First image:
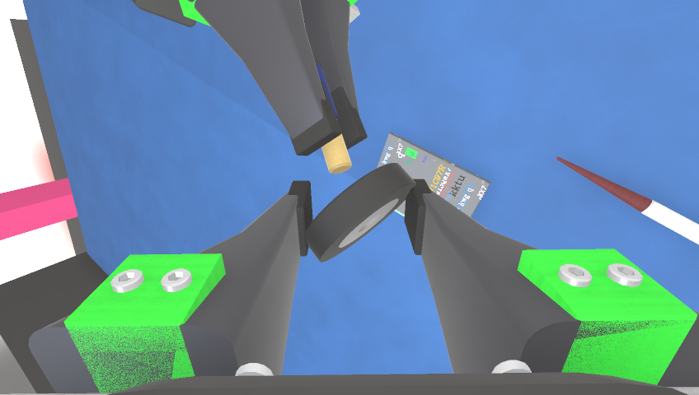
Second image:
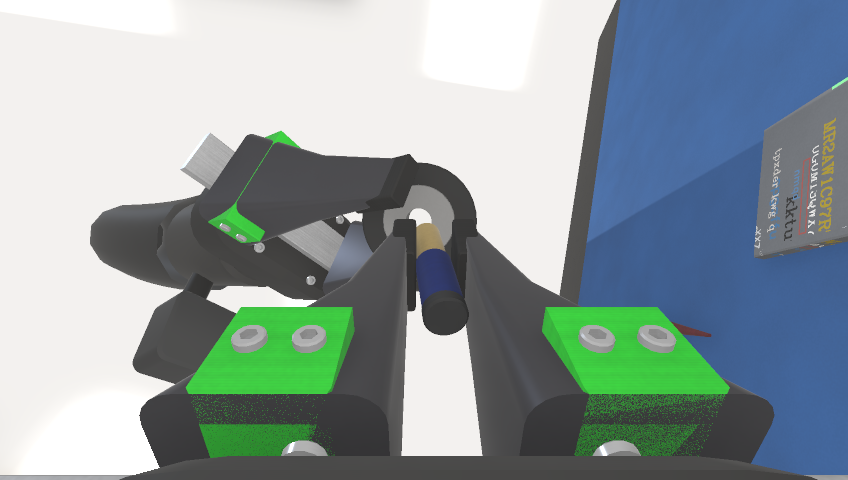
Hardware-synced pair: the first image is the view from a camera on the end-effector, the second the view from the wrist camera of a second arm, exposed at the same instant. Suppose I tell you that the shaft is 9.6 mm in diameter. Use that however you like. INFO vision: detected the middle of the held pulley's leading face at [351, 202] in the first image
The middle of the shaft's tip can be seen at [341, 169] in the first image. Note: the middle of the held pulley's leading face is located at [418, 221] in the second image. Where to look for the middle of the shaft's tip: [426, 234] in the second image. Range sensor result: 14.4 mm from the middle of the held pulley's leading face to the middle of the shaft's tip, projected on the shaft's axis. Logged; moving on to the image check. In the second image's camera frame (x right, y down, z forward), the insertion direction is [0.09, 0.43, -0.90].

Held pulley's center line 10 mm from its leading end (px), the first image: [368, 223]
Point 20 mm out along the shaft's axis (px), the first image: [356, 217]
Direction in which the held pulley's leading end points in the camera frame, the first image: [-0.62, -0.75, 0.24]
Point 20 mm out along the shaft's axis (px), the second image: [421, 213]
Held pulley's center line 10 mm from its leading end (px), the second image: [421, 219]
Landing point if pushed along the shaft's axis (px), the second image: [421, 237]
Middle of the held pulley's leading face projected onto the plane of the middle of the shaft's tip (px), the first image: [340, 168]
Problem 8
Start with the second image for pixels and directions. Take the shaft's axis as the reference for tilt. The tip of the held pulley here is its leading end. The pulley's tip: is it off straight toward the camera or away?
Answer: Toward, by 19.7°.
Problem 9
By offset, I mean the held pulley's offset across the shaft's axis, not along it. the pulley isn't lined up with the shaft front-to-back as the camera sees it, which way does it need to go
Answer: forward, toward the camera
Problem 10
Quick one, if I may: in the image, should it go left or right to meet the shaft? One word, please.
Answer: right
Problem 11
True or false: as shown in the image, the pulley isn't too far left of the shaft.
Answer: False
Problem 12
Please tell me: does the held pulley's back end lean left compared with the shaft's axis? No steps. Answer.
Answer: No
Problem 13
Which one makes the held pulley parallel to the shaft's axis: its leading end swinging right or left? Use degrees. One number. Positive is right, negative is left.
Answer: 6.8
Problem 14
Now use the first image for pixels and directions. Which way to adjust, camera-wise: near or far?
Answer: Far.
